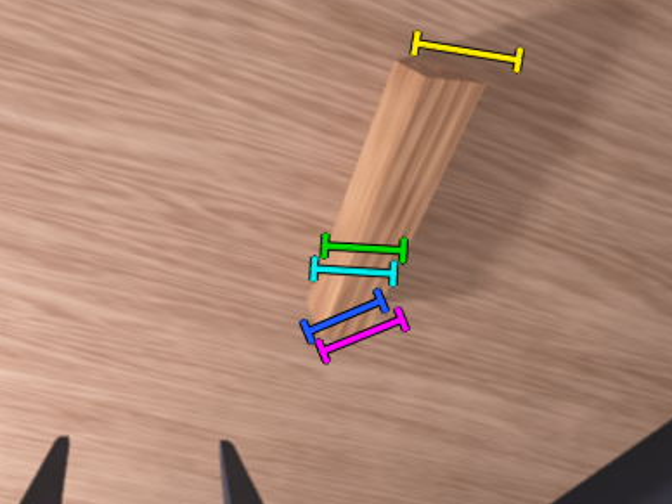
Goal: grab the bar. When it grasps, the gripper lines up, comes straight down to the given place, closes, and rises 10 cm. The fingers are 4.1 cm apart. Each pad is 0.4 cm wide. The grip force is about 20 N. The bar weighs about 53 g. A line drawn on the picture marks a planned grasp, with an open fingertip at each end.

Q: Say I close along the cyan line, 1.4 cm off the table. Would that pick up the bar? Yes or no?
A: Yes
